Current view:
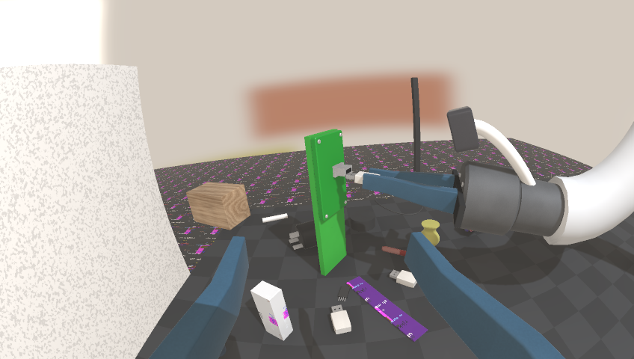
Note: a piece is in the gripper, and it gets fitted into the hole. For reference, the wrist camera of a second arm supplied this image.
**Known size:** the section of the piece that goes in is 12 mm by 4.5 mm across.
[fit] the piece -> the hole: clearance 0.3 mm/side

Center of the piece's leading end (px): [347, 175]
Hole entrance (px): [348, 170]
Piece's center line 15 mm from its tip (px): [359, 177]
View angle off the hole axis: 60°
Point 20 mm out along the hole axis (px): [363, 172]
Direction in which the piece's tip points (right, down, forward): [-0.88, -0.16, 0.44]
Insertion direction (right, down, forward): [-0.79, -0.11, 0.60]
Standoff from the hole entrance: 1 mm
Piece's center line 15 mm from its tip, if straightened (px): [358, 176]
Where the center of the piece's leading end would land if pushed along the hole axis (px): [346, 175]

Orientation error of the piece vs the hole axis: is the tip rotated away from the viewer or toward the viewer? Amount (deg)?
Can't tell exactly from this view: probably between 33° toward and 5° toward. A closer look or another angle would help.

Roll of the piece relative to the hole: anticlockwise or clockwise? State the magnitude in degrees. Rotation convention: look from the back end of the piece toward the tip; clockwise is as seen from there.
Hard to tell from this view: probably between 38° clockwise and 9° anticlockwise. A closer look or another angle would help.

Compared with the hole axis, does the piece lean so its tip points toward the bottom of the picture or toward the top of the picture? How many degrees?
Up, 2°

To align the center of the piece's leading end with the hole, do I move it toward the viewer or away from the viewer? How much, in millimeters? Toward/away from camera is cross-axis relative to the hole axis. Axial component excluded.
Hard to tell from this view: probably between 5 mm toward and 5 mm away. I'd look again from closer, or from another side.

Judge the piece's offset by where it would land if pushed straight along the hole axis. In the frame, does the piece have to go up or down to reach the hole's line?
It has to go up in the frame.

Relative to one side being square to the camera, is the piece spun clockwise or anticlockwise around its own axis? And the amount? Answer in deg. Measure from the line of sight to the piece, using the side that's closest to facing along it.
Unclear from this view: somewhere between 10° clockwise and 37° anticlockwise. A closer look or another angle would help.
